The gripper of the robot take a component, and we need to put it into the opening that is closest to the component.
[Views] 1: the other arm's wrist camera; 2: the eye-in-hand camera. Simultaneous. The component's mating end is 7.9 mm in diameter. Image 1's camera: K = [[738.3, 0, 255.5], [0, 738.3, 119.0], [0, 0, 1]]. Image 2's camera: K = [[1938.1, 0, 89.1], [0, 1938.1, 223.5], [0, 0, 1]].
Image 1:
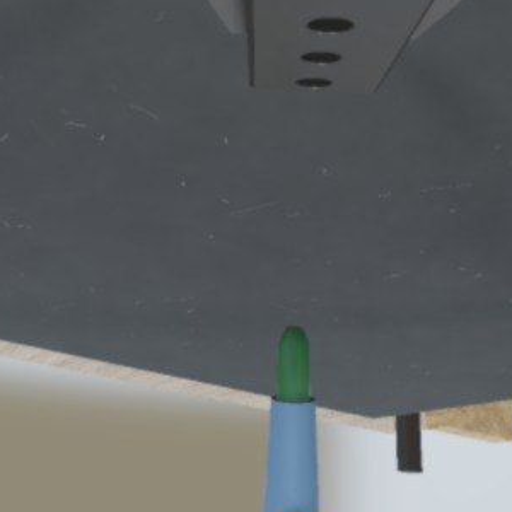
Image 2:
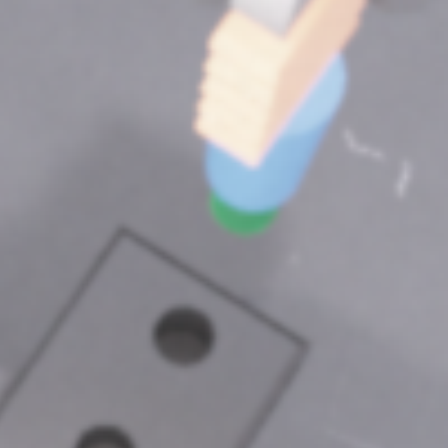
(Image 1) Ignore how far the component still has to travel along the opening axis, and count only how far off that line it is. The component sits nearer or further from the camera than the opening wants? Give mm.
Further, 2.7 mm.

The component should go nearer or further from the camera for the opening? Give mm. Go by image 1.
Nearer, 2.7 mm.

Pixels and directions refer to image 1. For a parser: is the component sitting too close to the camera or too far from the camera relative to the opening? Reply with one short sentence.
It is too far from the camera.

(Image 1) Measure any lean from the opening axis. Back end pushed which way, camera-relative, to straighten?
Toward the camera.

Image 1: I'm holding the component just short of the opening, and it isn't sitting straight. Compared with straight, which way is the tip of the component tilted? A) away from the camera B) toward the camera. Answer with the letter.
B

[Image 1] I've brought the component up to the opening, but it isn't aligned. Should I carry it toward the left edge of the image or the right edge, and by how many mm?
The right edge, 3.3 mm

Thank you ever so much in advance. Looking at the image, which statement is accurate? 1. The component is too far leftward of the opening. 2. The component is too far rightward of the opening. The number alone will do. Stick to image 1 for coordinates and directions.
1

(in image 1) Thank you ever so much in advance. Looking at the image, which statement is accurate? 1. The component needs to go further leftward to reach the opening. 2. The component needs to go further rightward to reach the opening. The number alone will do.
2
